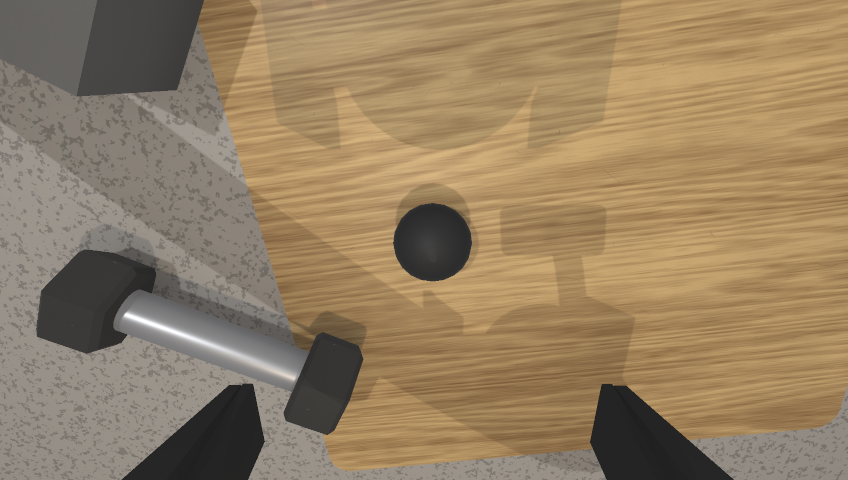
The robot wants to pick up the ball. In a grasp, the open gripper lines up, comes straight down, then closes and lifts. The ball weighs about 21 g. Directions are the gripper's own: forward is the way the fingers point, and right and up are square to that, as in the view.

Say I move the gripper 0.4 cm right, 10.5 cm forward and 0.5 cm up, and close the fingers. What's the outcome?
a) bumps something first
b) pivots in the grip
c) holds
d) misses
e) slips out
d

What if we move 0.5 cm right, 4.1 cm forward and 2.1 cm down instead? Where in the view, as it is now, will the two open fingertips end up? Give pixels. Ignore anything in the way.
(330, 367) and (554, 367)

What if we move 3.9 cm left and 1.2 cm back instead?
(47, 456) and (423, 457)
